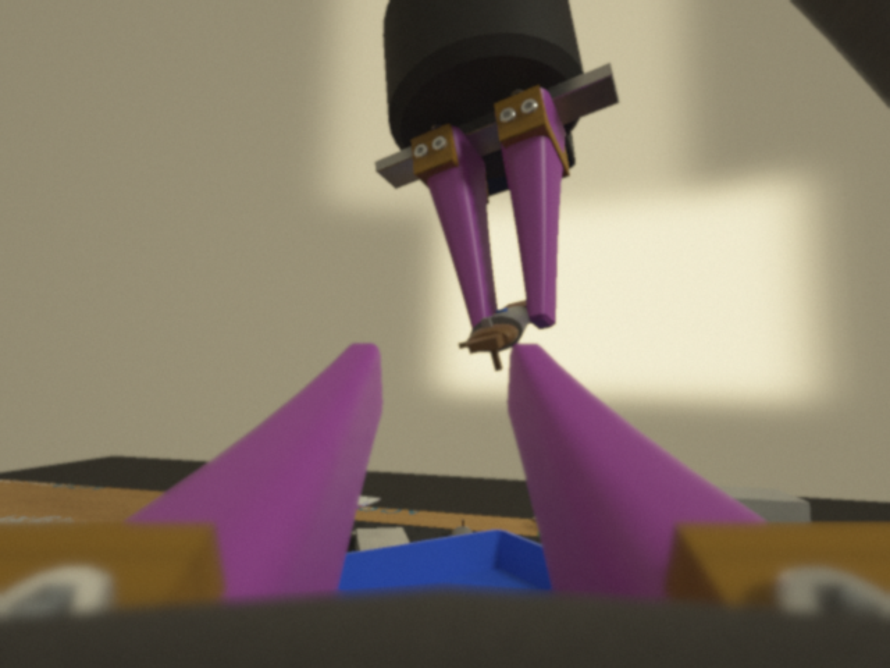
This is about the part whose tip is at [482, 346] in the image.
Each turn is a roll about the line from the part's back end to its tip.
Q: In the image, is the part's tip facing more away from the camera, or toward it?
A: Toward
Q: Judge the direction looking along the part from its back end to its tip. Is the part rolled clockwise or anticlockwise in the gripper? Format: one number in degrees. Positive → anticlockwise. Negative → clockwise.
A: 0
